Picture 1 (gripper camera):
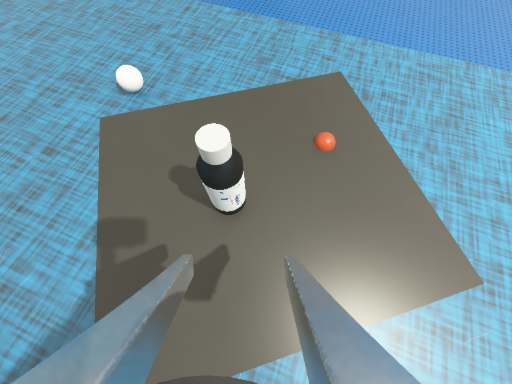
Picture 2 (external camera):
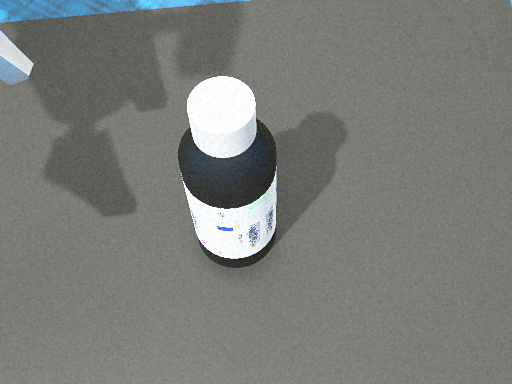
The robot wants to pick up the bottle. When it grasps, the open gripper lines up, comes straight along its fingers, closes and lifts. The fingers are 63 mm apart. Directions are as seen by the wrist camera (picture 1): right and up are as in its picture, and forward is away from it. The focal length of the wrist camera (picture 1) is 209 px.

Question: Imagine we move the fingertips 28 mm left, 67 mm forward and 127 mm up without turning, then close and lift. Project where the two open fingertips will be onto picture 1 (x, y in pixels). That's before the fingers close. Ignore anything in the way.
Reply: [185, 116] and [247, 116]

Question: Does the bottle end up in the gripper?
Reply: No
